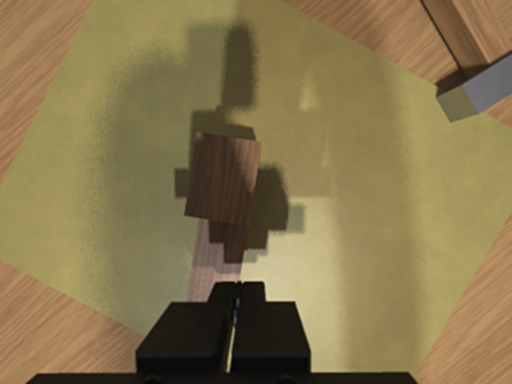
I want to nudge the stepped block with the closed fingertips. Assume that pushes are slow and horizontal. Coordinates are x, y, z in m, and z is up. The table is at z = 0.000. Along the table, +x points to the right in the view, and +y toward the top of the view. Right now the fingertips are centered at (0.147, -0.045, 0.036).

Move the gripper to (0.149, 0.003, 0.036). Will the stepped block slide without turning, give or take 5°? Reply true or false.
false

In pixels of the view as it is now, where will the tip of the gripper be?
(244, 206)

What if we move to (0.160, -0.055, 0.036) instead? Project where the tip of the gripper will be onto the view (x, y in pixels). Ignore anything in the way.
(263, 310)

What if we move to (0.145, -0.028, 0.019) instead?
(238, 253)
